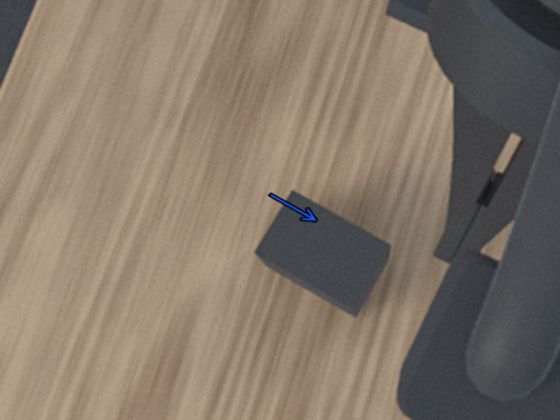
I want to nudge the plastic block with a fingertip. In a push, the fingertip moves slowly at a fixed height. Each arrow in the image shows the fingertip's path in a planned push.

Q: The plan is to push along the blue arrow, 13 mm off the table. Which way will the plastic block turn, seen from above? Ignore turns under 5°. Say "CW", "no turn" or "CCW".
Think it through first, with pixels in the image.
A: The push goes from [270, 194] to [314, 219].
In the image, it goes mostly right.
The center of mass is at [325, 256].
The push's line passes above the center of mass.
Pushing right, above the center of mass, turns it clockwise.
Answer: CW
